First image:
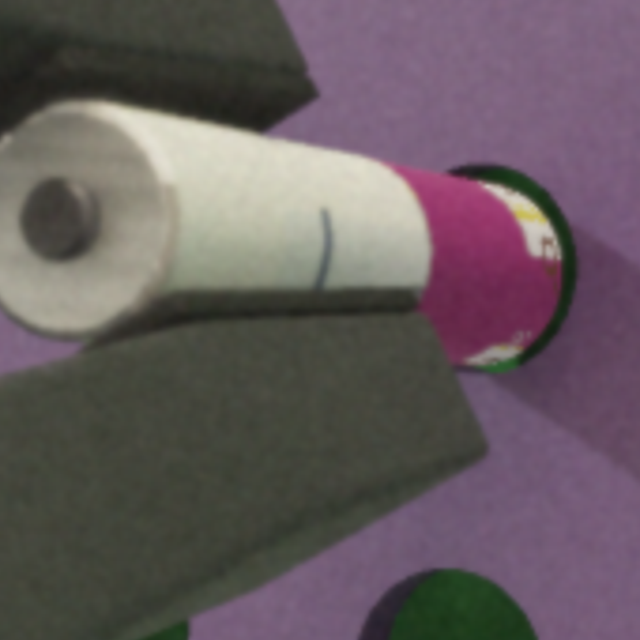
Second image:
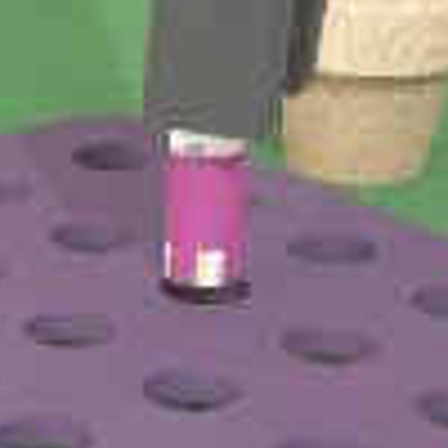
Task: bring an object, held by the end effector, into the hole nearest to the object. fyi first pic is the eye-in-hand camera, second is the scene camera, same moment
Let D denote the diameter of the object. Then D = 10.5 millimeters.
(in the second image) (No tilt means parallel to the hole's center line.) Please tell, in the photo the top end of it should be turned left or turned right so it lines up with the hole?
right

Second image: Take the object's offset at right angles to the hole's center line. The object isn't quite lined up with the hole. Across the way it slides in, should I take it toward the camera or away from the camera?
toward
